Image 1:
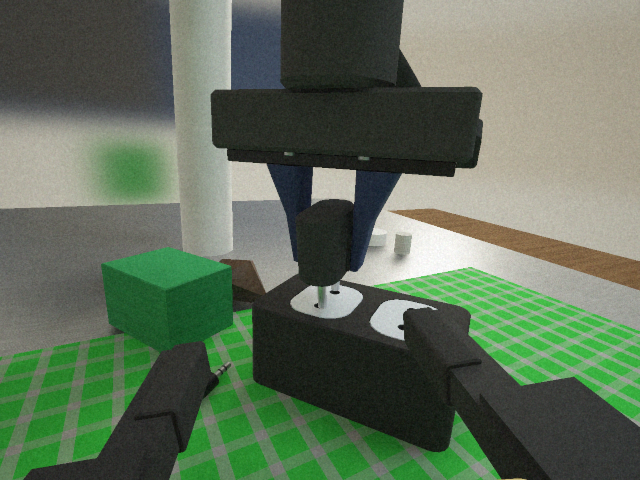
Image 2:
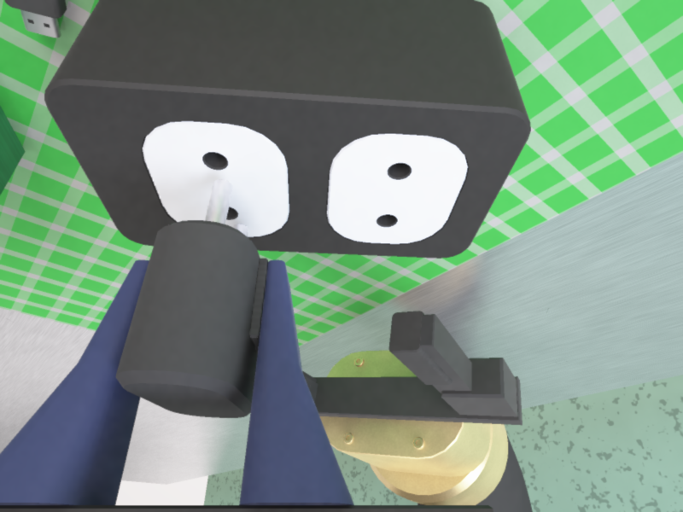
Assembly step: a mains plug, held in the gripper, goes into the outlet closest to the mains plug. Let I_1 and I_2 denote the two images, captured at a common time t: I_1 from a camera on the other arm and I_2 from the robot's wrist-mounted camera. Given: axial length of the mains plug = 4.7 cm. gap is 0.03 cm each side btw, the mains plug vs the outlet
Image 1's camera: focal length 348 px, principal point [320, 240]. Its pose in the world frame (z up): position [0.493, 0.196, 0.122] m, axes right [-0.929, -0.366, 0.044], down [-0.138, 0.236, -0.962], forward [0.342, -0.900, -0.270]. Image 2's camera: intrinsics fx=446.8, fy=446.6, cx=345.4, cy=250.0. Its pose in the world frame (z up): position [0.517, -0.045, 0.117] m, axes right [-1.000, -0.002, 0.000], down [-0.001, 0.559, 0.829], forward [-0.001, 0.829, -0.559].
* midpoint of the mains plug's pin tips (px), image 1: [329, 298]
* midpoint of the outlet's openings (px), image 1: [327, 298]
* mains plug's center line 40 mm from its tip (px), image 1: [327, 223]
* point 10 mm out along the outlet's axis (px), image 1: [328, 280]
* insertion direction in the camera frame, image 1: [-0.04, 0.96, 0.27]
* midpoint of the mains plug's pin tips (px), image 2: [232, 206]
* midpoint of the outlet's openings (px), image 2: [221, 189]
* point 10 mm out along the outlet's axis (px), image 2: [215, 221]
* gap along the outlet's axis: 0.002 m
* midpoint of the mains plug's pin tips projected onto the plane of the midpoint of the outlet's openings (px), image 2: [234, 199]
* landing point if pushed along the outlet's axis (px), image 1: [329, 302]
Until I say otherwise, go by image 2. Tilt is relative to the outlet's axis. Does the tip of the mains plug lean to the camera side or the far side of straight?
It leans to the camera side, by 6°.
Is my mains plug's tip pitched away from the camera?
No.
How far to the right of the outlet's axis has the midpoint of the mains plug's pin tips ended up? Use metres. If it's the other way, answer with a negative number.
0.003
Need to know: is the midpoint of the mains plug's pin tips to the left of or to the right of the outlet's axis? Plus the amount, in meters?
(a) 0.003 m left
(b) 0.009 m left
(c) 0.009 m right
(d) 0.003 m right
d
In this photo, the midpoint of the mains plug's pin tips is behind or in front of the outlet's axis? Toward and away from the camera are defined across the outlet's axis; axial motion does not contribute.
behind
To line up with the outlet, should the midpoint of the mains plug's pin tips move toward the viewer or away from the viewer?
toward
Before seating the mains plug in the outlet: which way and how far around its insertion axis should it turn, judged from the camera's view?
clockwise 4°
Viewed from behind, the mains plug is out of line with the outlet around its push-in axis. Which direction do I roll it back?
Clockwise
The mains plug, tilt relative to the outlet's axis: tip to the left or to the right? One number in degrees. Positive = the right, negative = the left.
1
